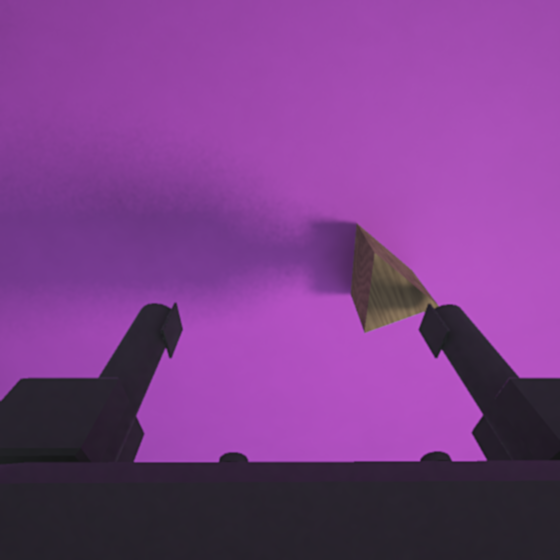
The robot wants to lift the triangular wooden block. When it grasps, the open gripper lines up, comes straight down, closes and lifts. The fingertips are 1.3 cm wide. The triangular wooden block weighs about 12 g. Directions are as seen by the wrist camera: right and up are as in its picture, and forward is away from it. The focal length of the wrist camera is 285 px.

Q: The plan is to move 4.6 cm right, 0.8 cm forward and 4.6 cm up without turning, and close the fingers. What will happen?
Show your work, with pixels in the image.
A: Open fingertips: (299, 201) and (523, 203)
Their height above the table: 0.9 cm
Way in: clear.
Between the pads: nothing. They close 0.6 cm to the side of it.
Answer: The fingers miss it, and close on air.
